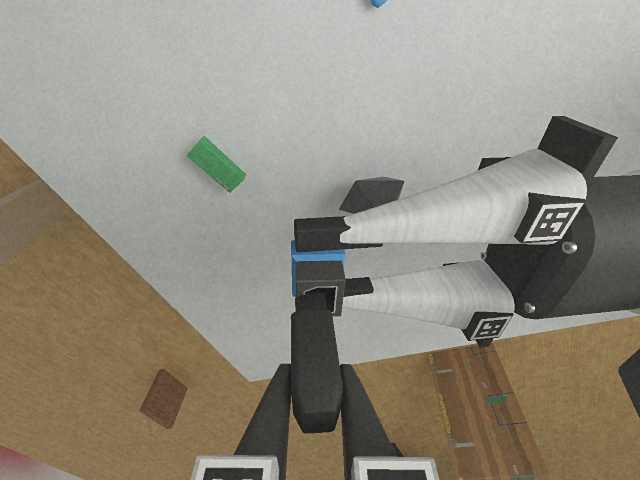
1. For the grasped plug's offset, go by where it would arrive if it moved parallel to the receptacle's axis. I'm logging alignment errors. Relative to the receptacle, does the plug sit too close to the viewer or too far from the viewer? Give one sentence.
It sits too far from the viewer.

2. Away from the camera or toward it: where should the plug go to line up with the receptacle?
Toward it

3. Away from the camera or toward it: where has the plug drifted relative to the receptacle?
Away from it

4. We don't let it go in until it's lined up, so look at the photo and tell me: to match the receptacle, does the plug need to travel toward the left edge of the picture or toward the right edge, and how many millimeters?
Toward the right edge, 4 mm

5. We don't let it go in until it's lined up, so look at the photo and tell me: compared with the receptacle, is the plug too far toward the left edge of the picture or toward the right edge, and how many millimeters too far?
Toward the left edge, 4 mm

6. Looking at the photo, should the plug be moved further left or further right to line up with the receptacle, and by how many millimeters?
Further right, 4 mm

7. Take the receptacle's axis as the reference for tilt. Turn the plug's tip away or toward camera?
toward
